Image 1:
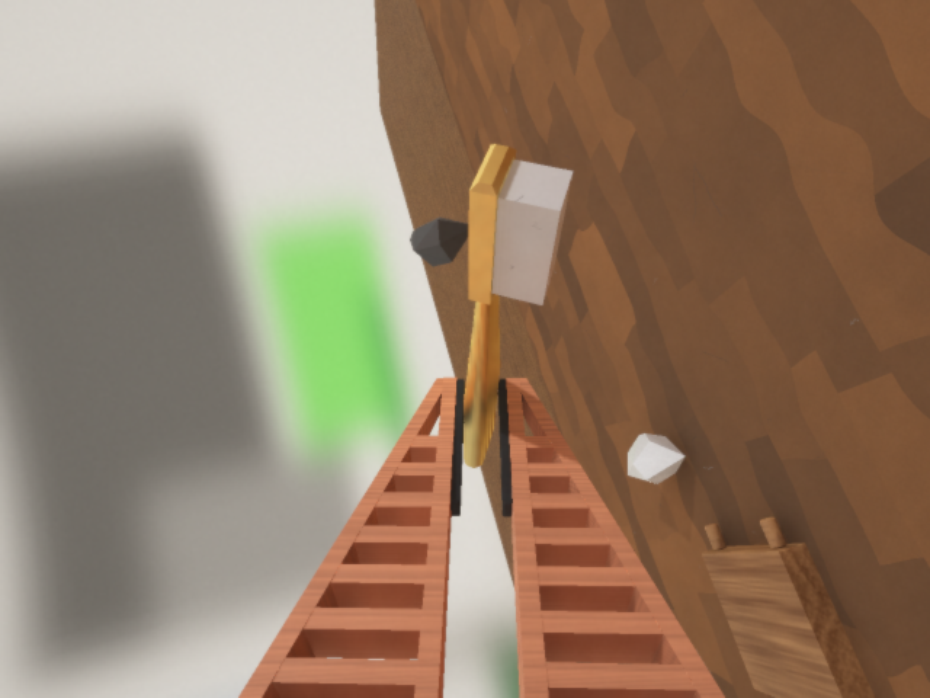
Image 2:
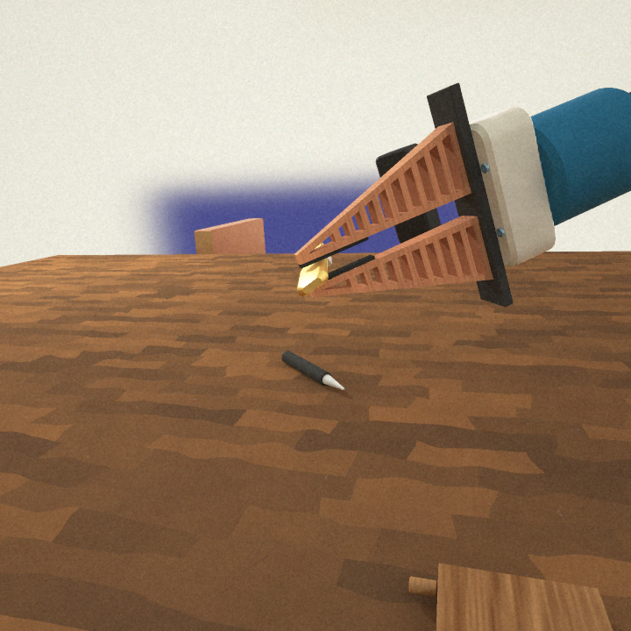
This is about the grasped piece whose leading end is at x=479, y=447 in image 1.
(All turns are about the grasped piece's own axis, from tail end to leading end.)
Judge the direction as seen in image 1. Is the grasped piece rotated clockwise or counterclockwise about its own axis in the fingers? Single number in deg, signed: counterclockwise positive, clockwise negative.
-17
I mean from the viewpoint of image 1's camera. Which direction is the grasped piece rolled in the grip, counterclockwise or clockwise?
clockwise
